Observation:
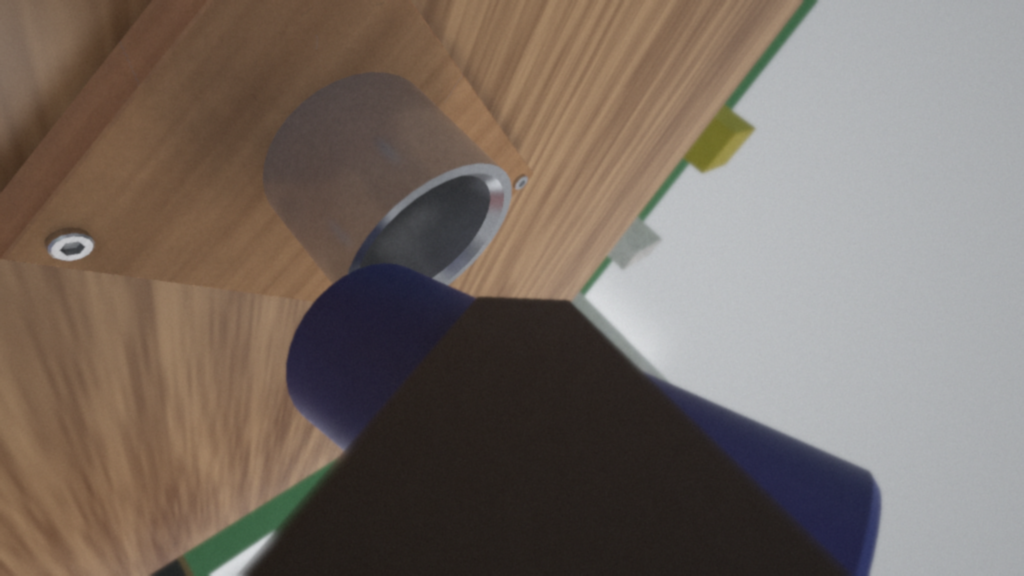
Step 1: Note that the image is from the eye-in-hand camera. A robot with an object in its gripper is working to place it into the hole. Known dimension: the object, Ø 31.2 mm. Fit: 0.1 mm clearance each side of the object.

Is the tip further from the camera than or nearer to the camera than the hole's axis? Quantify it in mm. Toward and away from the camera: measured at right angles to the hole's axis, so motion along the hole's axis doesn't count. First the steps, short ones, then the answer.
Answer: Tip at [371, 346], hole at [435, 246]
Gap along the axis ≈ 8.8 mm
Pushed straight in, it lands at [343, 311]
Its miss has a component of 5.8 px nearer to the camera
Scale that way ≈ 2.41 px/mm
Offset = 5.8 / 2.41 = 2.4 mm
Answer: Nearer, 2.4 mm

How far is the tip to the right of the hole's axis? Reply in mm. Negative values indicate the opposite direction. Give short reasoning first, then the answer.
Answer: Tip at [371, 346], hole at [435, 246]
Gap along the axis ≈ 8.8 mm
Pushed straight in, it lands at [343, 311]
Its miss has a component of 112.4 px to the left
Scale that way ≈ 5.34 px/mm
Offset = 112.4 / 5.34 = 21.0 mm
Answer: -21.0

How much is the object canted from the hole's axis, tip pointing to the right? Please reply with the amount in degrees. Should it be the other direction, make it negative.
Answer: -17

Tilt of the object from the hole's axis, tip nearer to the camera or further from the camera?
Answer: Further
